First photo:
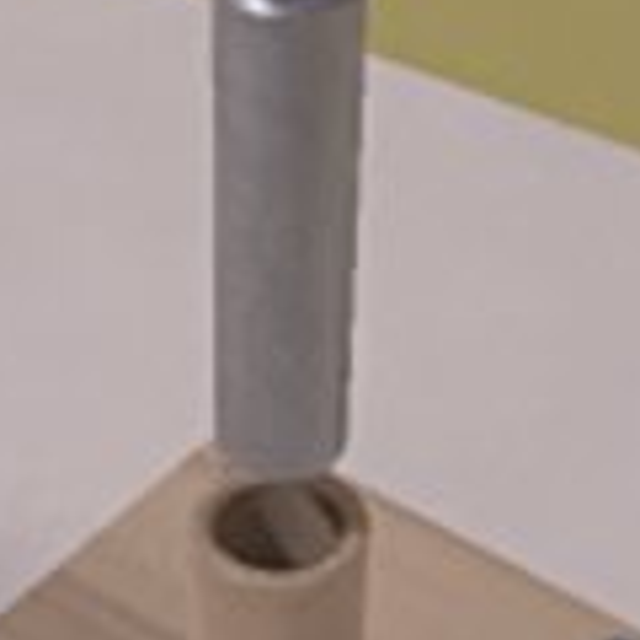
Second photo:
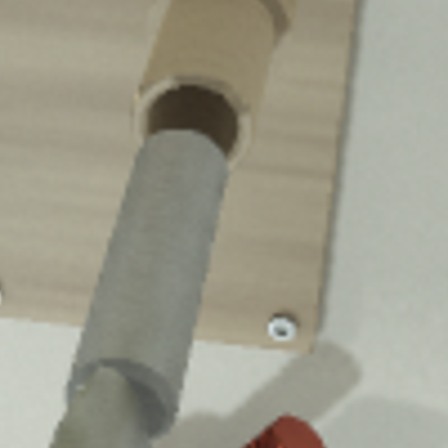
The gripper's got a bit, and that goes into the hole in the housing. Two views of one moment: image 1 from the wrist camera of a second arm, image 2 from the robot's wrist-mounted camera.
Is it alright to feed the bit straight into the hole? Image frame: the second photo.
Yes. It's lined up and straight, so push it straight in.
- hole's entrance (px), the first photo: [279, 519]
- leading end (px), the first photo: [280, 445]
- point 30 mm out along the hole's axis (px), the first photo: [286, 213]
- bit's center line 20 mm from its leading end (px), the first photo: [285, 237]
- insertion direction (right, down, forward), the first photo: [-0.01, 0.68, 0.73]
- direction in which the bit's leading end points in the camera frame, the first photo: [-0.01, 0.68, 0.73]
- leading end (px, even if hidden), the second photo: [182, 165]
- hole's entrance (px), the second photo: [191, 128]
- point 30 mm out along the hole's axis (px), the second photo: [152, 279]
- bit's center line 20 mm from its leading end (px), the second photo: [155, 267]
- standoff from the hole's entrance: 7.9 mm
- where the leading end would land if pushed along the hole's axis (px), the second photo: [191, 129]
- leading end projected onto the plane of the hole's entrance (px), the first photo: [279, 520]
